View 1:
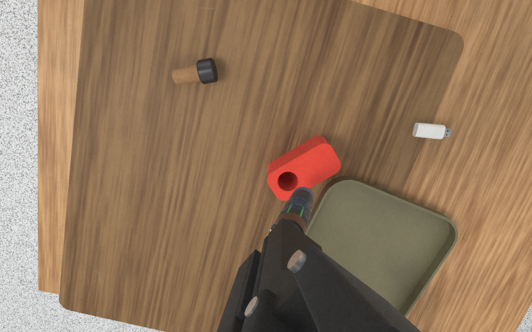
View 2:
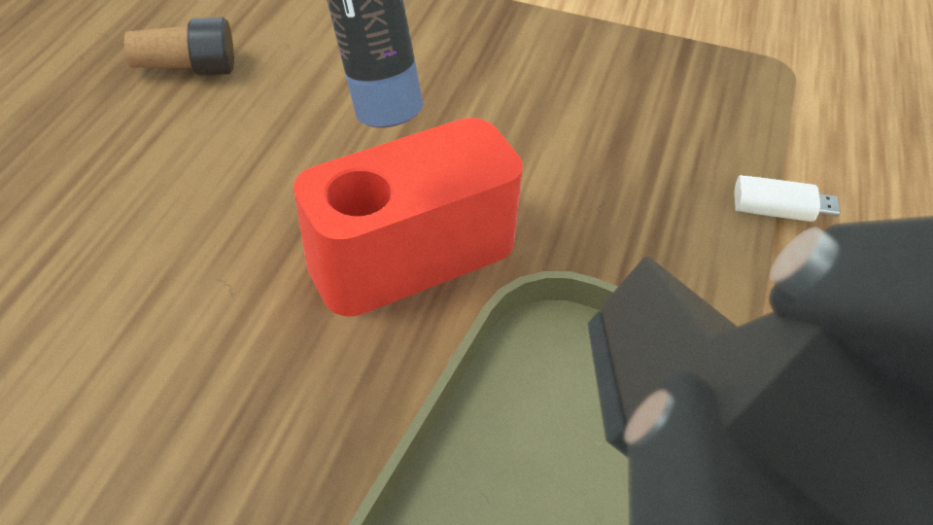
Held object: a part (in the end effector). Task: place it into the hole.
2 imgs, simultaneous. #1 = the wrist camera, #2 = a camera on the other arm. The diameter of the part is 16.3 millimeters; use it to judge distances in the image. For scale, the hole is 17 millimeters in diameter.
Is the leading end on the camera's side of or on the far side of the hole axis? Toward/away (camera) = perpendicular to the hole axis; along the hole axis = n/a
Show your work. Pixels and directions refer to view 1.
View 1: leading end at (302, 197), hole at (287, 181)
View 2: leading end at (390, 112), hole at (358, 191)
Let g be the gap along the axis, d the offset away from view 1's camera, and s the offset to the right in view 1
s ≈ 9.0 mm
In view 1 it looks 13.1 mm out along the axis: 0.34 g + 0.94 d - 0.05 s = 13.1
In view 2 it looks 18.0 mm out along the axis: 0.71 g - 0.7 d + 0.01 s = 18.0
Solving: g = 29.1 mm, d = 3.9 mm
So: Far side
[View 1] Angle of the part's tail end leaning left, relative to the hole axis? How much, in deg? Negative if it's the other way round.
+8
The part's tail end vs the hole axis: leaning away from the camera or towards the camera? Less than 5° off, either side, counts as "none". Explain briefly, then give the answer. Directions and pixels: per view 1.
Leading end at (302, 197)
50 mm back along its center line: (295, 214)
If it were straight, that would be at (311, 229)
The difference has a component of 16.9 px towards the camera
At about 1.53 px/mm, that's 16.9 / 1.53 = 11.0 mm
Its tail end leans asin(11.0 / 50) = 13° that way, so its leading end points away from the camera
So: Towards
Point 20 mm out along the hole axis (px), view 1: (289, 190)
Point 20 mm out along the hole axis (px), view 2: (353, 133)
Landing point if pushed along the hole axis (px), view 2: (394, 198)
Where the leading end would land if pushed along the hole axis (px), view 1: (299, 183)
